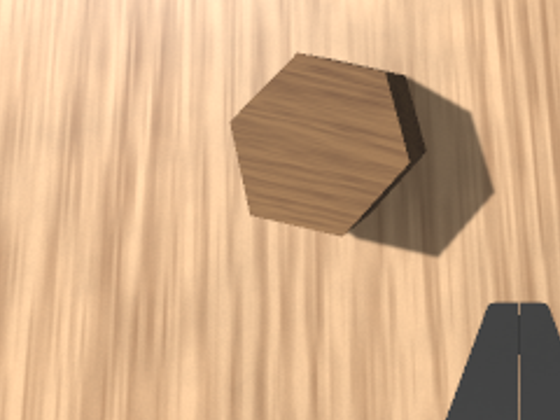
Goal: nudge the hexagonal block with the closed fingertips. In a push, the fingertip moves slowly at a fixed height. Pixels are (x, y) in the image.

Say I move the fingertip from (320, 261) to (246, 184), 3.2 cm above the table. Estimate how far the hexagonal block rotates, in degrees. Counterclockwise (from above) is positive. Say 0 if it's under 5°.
-17
